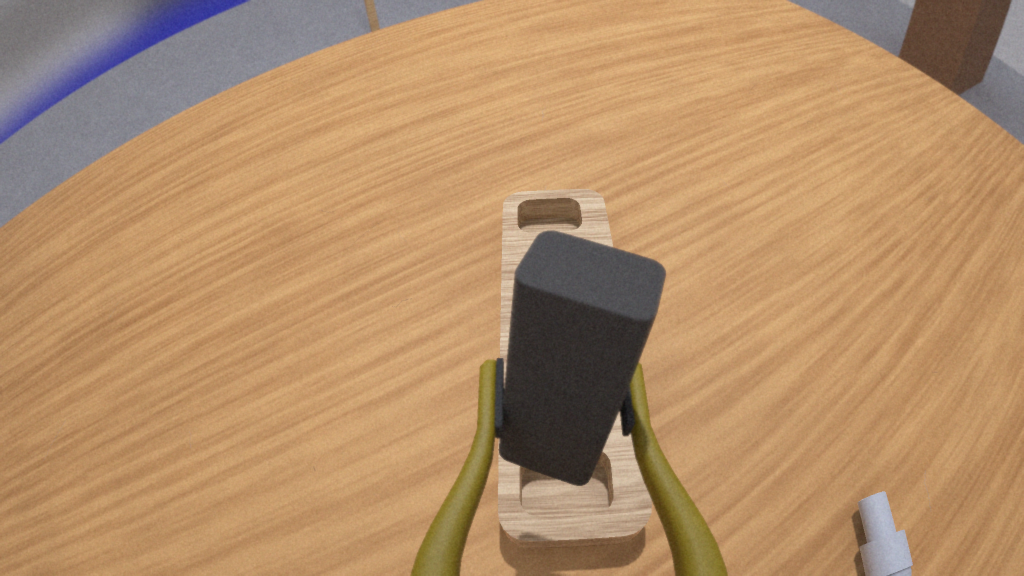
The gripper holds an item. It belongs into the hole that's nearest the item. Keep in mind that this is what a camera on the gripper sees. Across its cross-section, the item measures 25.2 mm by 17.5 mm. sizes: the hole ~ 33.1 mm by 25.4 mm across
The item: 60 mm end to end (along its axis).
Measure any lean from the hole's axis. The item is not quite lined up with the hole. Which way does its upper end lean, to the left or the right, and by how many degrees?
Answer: To the right, 7°
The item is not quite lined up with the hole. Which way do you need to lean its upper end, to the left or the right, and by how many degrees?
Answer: To the left, 7°
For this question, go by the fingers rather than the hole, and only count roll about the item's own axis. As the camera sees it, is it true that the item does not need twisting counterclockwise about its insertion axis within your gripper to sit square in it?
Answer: No
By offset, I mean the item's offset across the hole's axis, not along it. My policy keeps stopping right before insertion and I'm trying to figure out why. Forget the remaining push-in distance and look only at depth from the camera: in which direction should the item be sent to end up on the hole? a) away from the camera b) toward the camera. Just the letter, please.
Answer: a
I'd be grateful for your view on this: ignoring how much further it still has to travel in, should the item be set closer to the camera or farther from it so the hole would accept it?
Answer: farther
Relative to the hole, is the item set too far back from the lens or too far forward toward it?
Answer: Too far forward toward the lens, 5 mm.
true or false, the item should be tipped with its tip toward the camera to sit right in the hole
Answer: false
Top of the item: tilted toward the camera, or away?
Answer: Away
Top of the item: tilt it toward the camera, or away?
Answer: Toward
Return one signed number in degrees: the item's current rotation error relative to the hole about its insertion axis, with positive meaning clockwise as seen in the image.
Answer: 21
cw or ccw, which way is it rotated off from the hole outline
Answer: cw
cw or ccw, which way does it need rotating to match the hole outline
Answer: ccw
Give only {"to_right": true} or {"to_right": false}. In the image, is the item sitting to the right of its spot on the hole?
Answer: {"to_right": false}
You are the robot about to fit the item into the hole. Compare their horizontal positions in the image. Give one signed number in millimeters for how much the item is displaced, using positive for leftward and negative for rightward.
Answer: +5 mm
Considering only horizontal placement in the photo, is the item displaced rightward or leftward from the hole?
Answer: It's displaced leftward.
